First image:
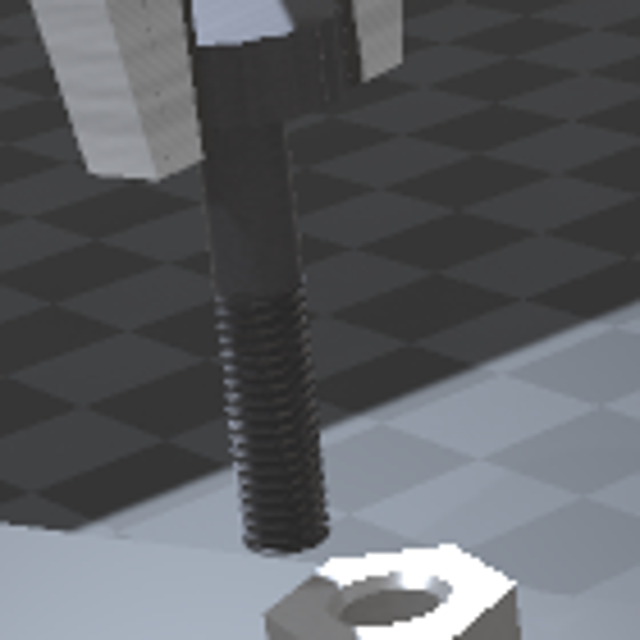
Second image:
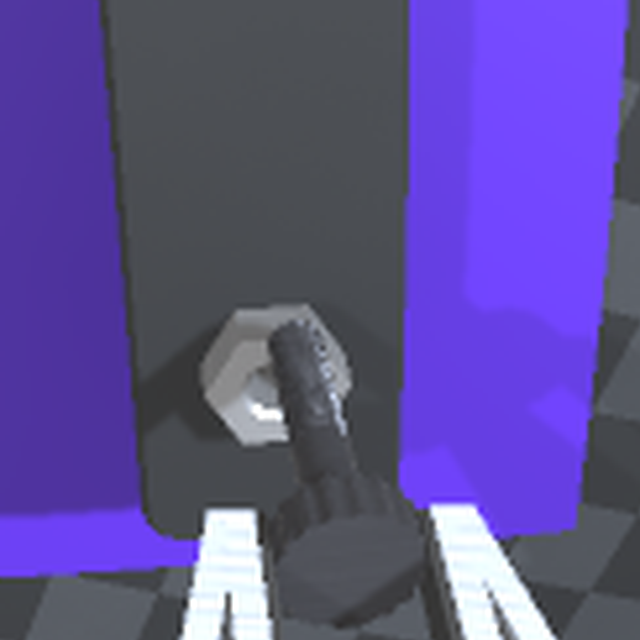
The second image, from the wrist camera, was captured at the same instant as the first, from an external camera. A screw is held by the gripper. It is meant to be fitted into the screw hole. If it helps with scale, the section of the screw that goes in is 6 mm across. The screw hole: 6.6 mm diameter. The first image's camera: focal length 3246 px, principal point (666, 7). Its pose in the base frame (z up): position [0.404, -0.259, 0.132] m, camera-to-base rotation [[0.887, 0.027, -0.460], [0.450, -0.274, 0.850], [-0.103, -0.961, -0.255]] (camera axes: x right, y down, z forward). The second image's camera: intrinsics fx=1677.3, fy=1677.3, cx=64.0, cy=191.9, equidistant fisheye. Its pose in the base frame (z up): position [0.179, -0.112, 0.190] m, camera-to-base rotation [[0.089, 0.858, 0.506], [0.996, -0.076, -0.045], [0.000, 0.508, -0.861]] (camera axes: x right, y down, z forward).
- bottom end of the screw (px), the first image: (287, 538)
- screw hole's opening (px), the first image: (389, 598)
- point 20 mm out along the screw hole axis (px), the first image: (349, 308)
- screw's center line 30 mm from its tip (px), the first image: (237, 102)
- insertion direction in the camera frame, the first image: [0.10, 0.96, 0.26]
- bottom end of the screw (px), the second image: (294, 341)
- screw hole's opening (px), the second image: (278, 391)
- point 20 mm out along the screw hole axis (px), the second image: (298, 510)
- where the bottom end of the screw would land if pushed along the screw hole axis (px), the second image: (291, 327)
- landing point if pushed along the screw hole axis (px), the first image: (292, 574)
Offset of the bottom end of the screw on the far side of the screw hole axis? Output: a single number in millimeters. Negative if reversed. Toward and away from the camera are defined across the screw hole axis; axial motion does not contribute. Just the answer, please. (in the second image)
-8
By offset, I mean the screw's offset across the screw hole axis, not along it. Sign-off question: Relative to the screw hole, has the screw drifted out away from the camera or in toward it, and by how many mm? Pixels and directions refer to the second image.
In toward the camera, 8 mm
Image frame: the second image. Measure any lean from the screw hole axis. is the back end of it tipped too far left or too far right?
right
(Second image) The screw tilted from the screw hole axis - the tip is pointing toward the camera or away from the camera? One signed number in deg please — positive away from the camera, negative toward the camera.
-0.8
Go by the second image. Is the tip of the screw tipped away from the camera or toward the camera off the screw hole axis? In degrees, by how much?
toward, 0.8°
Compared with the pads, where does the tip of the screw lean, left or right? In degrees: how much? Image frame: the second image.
left, 2.0°
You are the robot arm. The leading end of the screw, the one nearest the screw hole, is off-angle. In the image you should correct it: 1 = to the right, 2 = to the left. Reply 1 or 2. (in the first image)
1
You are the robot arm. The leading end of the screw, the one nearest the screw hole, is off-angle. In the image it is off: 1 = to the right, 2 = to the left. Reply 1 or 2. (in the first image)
2
